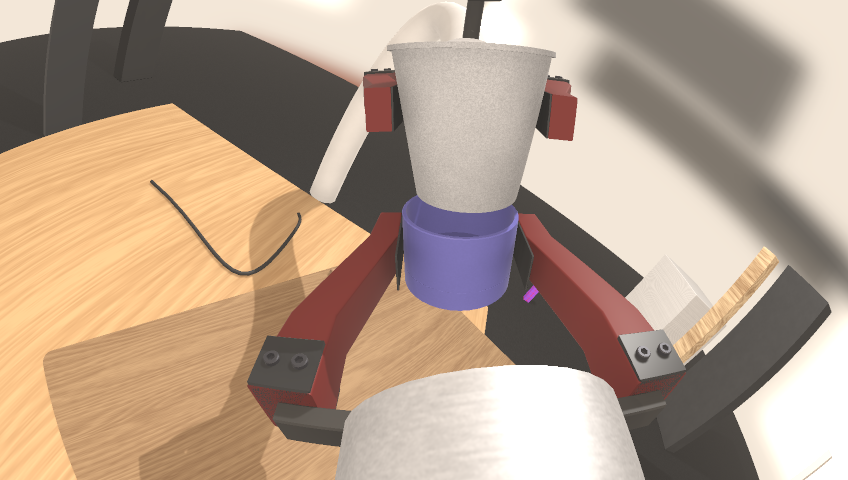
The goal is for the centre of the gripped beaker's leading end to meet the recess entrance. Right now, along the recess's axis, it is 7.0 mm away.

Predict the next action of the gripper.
Shift the gripped beaker 2.2 mm left and 4.7 mm toward the camera. Then guide it straight in.

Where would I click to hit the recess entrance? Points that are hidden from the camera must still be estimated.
x=460, y=209

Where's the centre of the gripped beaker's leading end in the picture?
x=466, y=190

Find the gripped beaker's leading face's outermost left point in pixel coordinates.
x=417, y=188

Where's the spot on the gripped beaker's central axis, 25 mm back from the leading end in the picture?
x=469, y=134

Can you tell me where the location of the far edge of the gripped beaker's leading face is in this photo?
x=467, y=174

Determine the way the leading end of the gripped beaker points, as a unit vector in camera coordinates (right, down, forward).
[0.01, 0.86, 0.51]

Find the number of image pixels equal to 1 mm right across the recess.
2.3

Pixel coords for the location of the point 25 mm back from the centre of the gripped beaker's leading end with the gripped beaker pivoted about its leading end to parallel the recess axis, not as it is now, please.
x=469, y=134

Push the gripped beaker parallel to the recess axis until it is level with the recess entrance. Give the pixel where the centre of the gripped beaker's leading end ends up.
x=465, y=205

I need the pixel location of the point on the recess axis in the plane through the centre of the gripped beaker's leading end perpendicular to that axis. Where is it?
x=461, y=194
